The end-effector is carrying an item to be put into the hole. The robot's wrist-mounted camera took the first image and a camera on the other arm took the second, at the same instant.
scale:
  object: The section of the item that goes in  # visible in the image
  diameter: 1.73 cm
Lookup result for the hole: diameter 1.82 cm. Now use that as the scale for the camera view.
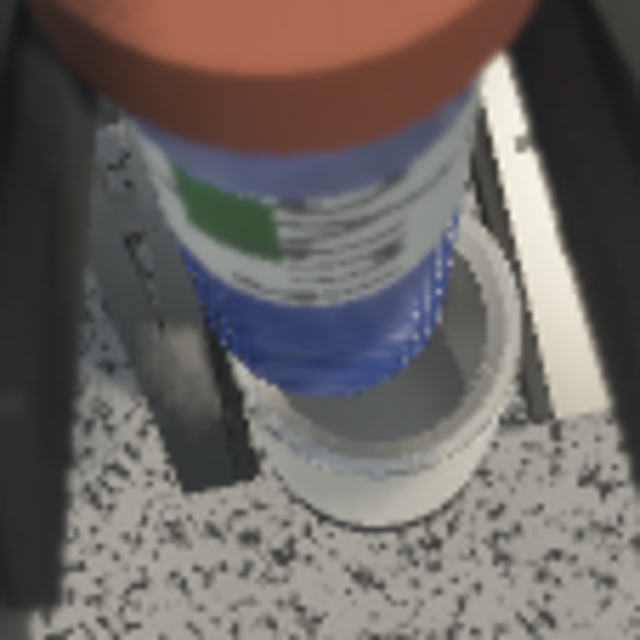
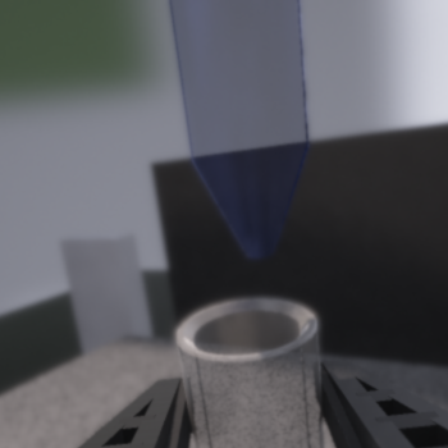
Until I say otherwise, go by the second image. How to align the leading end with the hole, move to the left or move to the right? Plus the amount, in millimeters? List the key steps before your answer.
Leading end at [260, 254], hole at [245, 324]
Gap along the axis ≈ 11.9 mm
Pushed straight in, it lands at [267, 322]
Its miss has a component of 21.5 px to the right
Scale that way ≈ 6.03 px/mm
Offset = 21.5 / 6.03 = 3.6 mm
=> Left, 3.6 mm
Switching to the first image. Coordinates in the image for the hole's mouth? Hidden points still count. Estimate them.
[372, 320]
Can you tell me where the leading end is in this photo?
[325, 303]
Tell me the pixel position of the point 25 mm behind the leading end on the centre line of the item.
[319, 241]
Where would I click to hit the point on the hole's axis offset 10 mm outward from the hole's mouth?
[372, 300]
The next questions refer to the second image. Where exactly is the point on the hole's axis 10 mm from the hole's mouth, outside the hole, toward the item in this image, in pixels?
[238, 268]
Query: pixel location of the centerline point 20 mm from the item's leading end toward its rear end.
[246, 120]
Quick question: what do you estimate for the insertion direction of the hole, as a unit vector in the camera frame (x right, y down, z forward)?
[0.12, 0.92, 0.38]
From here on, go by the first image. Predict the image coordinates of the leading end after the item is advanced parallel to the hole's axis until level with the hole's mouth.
[328, 327]
